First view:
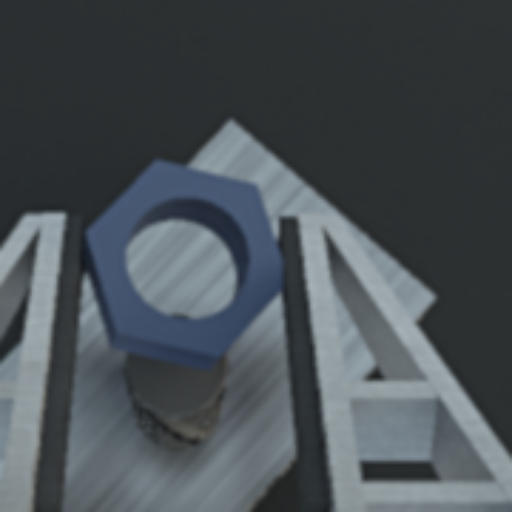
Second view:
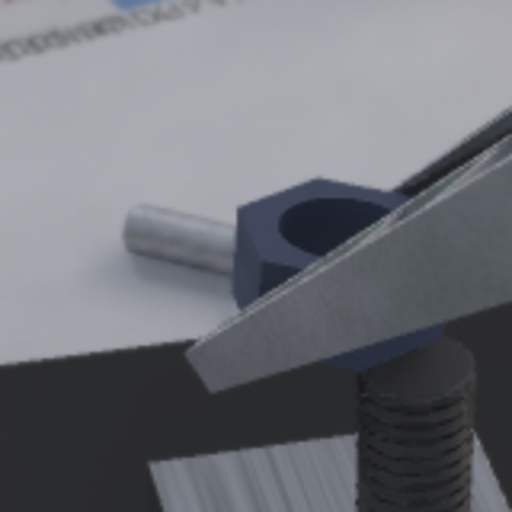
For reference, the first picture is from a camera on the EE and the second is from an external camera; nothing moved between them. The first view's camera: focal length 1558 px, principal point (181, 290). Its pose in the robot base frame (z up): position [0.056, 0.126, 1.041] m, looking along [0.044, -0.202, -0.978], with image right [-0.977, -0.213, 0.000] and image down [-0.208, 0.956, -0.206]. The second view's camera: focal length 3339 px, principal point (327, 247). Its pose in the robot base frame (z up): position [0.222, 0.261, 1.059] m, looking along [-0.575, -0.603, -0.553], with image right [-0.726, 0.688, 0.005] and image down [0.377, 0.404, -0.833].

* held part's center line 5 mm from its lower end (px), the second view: (340, 265)
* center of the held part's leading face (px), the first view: (177, 277)
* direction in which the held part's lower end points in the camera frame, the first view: [-0.11, 0.20, 0.97]

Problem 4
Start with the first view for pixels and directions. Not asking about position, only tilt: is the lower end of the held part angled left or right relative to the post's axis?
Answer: left

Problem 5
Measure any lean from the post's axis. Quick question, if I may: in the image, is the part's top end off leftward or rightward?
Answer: It is off 6° rightward.
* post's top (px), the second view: (416, 361)
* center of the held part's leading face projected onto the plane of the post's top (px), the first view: (177, 280)
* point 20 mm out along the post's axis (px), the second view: (421, 156)

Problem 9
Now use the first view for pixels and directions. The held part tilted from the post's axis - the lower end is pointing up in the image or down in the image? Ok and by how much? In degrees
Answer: 0°

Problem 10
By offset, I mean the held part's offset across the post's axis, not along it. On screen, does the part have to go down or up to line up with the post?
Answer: Down
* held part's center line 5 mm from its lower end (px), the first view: (183, 265)
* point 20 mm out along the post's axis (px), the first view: (175, 325)

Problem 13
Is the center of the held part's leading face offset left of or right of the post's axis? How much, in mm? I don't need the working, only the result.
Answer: right, 0.1 mm
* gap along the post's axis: 1.1 mm
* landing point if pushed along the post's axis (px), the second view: (336, 329)
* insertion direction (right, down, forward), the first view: [0.00, 0.21, 0.98]
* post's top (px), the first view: (176, 365)
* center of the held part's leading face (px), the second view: (336, 317)
